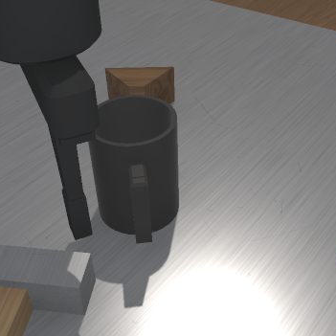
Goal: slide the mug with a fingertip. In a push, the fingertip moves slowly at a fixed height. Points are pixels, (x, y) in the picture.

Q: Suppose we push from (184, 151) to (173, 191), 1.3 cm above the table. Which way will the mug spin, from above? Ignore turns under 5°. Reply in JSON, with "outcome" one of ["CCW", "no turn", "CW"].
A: {"outcome": "CW"}
